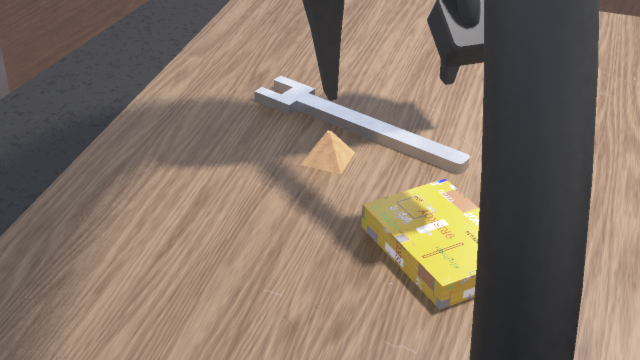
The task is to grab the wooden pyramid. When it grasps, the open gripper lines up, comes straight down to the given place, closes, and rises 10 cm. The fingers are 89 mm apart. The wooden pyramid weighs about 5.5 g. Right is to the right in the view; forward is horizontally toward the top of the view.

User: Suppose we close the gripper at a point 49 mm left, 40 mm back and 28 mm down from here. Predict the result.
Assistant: It slips out of the fingers as they lift.
